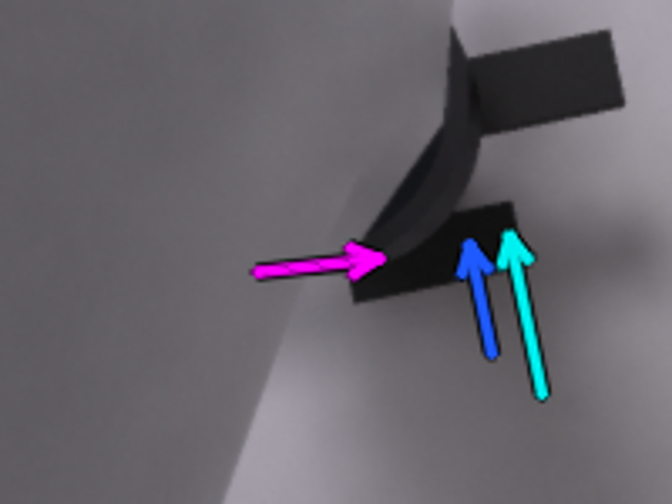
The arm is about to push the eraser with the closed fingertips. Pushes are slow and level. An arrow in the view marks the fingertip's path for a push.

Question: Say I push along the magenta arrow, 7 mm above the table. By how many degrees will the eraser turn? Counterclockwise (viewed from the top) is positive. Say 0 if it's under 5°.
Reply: 0
